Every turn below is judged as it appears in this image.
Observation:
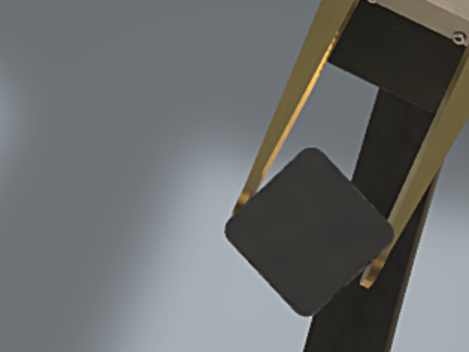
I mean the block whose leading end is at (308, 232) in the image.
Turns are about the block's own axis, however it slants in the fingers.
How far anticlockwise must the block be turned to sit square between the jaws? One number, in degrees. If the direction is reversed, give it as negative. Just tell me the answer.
20

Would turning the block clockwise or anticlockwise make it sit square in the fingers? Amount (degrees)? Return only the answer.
20° anticlockwise
